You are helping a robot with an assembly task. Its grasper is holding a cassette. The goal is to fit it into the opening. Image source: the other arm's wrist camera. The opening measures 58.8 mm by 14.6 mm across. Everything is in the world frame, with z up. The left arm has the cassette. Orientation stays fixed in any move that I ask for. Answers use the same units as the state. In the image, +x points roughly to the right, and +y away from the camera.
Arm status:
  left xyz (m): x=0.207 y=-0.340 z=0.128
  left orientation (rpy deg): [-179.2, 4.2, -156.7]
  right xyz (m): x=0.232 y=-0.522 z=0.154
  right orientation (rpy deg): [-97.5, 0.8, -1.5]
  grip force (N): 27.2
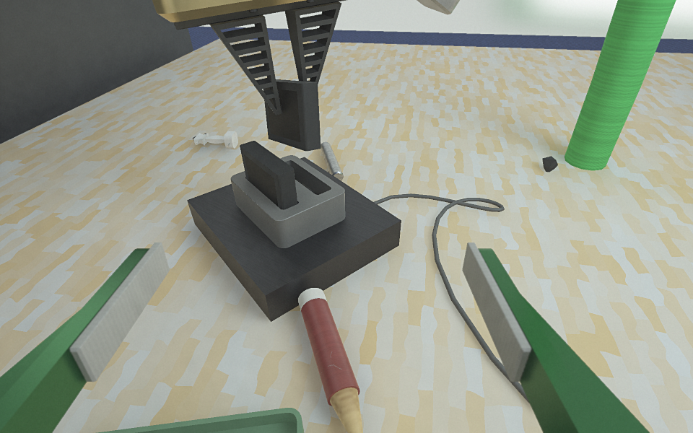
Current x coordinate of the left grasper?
0.207
